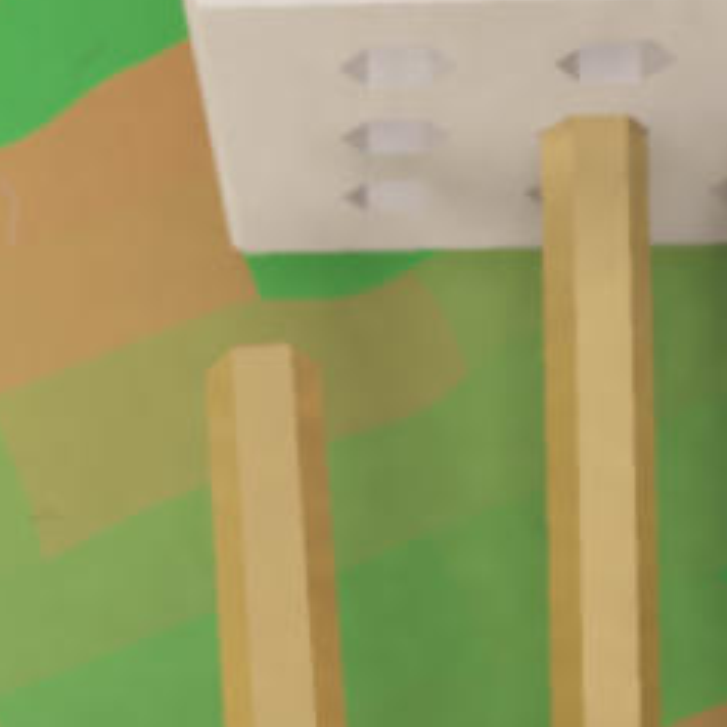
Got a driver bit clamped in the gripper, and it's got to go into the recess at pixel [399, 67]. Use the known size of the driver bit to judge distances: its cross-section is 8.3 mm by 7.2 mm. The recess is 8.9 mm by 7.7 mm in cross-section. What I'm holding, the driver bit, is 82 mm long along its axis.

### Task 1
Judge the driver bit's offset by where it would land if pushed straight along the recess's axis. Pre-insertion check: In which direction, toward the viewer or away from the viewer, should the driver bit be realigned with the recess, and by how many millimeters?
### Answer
Toward the viewer, 2.5 mm

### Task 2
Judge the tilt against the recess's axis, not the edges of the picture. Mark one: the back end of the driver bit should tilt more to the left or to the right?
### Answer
left

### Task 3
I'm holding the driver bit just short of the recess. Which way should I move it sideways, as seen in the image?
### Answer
Right.

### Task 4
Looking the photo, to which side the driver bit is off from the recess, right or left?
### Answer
Left

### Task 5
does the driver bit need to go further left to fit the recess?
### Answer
no

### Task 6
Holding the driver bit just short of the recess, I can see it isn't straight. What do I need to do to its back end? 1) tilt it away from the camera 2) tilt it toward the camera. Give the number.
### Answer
1
